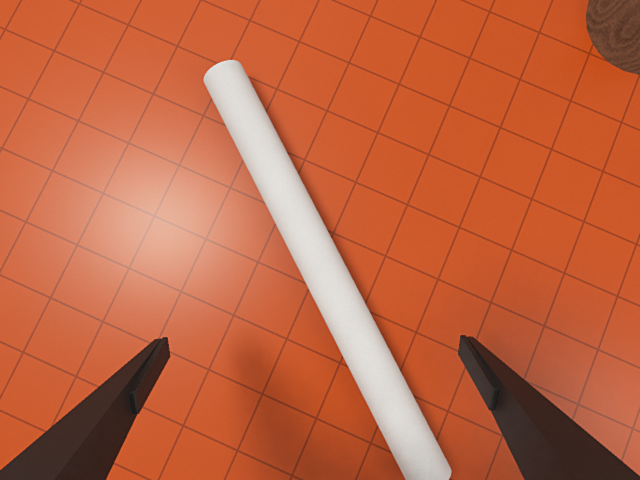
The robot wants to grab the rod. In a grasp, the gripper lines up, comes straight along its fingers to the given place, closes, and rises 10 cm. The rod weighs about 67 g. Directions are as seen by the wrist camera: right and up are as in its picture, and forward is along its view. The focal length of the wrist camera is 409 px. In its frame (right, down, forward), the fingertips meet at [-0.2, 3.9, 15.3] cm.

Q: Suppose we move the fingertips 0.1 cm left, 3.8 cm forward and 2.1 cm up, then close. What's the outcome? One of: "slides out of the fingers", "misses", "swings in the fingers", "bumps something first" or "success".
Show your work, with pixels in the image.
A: Open fingertips: [197, 280] and [428, 279]
Their height above the table: 1.6 cm
Way in: clear.
The fingers overlap it by 0.7 cm from their tips.
They meet a corner or a slope.
That's too steep for friction to hold.
Answer: slides out of the fingers
